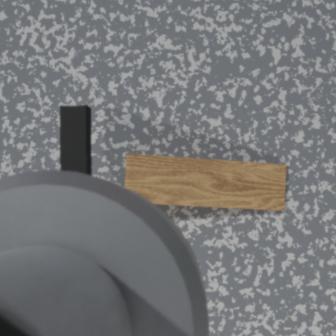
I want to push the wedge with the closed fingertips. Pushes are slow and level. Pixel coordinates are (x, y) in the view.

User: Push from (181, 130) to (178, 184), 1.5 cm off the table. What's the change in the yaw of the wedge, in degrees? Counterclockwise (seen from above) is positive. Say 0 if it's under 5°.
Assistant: 16
